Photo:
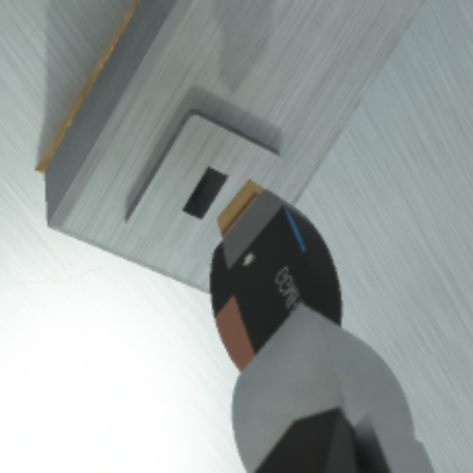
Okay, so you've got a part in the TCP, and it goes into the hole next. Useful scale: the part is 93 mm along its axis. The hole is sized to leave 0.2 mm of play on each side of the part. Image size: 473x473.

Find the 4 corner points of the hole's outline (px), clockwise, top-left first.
(208, 166), (228, 176), (202, 220), (181, 210)

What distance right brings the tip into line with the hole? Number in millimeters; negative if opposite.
-4.7

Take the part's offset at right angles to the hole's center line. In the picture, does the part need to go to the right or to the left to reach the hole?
It needs to go to the left.

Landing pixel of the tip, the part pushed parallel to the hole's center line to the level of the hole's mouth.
(230, 177)

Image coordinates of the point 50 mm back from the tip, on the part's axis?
(311, 394)

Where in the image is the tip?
(241, 203)

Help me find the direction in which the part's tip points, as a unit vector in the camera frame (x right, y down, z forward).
[-0.25, -0.45, 0.86]

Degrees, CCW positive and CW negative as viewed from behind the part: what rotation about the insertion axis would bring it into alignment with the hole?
8°

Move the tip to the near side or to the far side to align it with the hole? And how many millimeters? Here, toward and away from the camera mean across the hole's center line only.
Far side, 1.2 mm

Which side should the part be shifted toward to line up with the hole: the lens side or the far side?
the far side

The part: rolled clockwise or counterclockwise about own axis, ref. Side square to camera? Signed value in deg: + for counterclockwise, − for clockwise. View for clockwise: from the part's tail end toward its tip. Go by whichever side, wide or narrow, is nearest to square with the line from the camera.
34

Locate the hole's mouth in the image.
(205, 193)

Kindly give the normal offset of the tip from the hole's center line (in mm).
4.9 mm
